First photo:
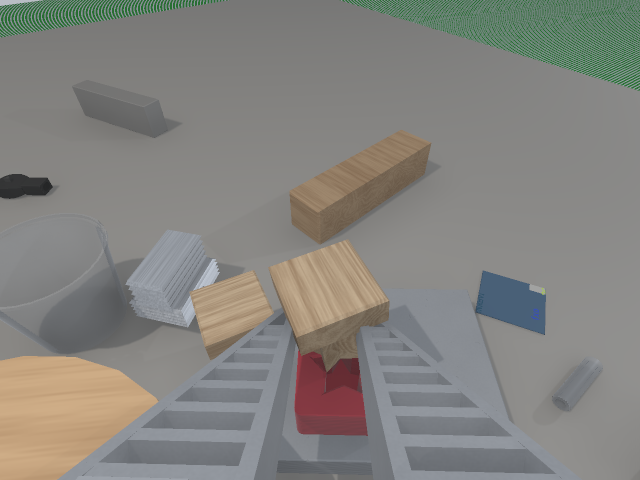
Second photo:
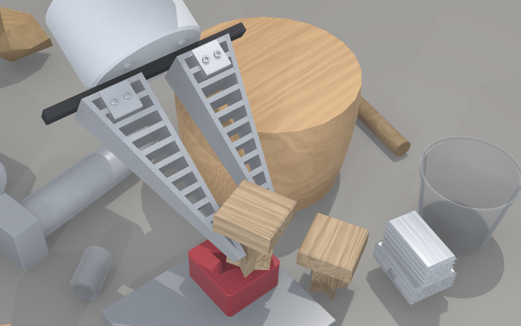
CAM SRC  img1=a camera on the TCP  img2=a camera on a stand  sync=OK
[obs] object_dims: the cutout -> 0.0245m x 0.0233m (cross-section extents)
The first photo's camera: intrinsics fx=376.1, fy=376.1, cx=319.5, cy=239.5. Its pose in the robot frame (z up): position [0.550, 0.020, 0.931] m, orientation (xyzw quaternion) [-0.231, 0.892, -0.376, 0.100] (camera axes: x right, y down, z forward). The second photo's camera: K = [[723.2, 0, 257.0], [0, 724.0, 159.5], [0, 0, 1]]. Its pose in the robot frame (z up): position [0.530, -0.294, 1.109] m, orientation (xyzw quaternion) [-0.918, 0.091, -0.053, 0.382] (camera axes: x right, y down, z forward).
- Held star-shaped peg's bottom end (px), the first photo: (333, 344)
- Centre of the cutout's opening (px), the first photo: (342, 366)
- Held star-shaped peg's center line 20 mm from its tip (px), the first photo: (329, 317)
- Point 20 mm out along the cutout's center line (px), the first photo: (344, 340)
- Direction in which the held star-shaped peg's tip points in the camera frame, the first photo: [0.10, 0.71, 0.69]
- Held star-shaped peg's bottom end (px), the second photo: (248, 260)
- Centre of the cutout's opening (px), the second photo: (233, 257)
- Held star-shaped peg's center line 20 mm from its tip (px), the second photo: (252, 235)
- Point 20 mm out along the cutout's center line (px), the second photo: (234, 234)
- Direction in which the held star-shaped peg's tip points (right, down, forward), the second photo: [-0.10, 0.75, 0.65]
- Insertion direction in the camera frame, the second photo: [-0.03, 0.71, 0.70]
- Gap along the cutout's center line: 2.5 mm
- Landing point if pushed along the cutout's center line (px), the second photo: (248, 263)
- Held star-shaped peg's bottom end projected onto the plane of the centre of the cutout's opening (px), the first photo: (333, 347)
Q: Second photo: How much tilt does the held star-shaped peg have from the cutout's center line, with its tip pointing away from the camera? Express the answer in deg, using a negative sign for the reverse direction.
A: -4
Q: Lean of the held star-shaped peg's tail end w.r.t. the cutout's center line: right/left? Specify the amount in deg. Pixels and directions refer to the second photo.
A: 4 degrees right
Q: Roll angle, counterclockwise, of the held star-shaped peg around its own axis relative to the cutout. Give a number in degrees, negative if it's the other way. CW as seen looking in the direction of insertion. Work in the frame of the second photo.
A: 23
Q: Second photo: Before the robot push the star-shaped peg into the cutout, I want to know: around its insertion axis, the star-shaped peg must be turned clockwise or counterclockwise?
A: Clockwise
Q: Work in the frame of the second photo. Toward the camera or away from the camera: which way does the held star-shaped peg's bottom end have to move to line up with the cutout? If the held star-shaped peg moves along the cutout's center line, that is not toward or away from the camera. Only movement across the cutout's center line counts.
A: Away
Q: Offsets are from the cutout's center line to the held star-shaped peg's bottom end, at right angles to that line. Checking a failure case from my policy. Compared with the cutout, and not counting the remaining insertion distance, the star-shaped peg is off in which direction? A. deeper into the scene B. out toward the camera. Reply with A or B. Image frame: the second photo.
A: B
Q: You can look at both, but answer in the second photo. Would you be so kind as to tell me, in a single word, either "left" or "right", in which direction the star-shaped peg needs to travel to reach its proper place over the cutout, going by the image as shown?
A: left
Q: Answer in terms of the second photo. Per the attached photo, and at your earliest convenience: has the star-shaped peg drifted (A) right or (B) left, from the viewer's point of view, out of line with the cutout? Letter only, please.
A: A
